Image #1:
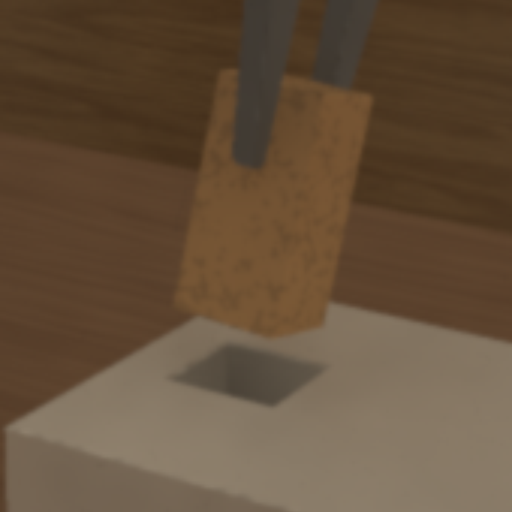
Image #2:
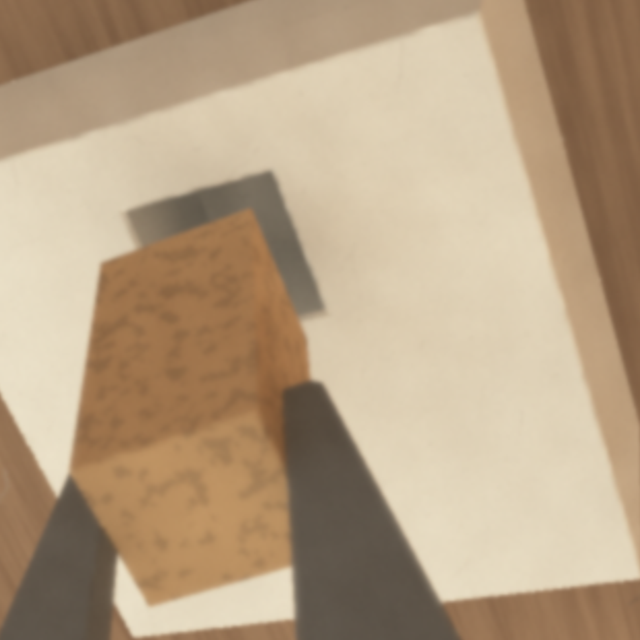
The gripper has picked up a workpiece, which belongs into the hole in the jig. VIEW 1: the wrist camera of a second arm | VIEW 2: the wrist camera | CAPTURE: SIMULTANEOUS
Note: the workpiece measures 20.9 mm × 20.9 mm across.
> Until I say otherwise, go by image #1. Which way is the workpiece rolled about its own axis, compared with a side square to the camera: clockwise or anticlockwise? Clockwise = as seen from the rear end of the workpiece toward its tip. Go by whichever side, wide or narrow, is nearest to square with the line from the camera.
Clockwise
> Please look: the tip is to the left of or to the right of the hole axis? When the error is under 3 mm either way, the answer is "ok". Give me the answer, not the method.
ok
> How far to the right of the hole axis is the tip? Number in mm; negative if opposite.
-0.4
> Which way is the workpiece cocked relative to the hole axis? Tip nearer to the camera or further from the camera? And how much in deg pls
9° nearer
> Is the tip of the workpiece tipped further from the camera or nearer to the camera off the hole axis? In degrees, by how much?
9° nearer
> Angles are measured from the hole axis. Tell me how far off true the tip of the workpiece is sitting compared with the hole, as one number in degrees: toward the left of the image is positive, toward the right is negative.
9°
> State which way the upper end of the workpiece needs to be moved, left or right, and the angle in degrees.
Left, 9 degrees
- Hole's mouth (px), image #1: [249, 371]
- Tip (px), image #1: [249, 318]
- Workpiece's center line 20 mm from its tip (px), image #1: [270, 214]
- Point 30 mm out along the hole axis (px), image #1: [254, 220]
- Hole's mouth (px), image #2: [224, 262]
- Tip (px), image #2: [205, 299]
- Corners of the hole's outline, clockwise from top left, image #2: [123, 212], [270, 172], [325, 312], [183, 343]
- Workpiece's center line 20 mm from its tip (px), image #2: [203, 384]
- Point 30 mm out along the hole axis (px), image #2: [169, 383]
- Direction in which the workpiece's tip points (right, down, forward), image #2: [0.05, -0.59, 0.81]
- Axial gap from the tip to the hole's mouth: 10.8 mm
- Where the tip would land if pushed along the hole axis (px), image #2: [223, 260]
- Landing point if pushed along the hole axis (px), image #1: [247, 371]
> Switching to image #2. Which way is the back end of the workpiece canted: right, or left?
It's canted right.
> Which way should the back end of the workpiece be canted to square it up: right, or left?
It should be canted left.
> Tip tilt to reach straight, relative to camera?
5° toward the camera.
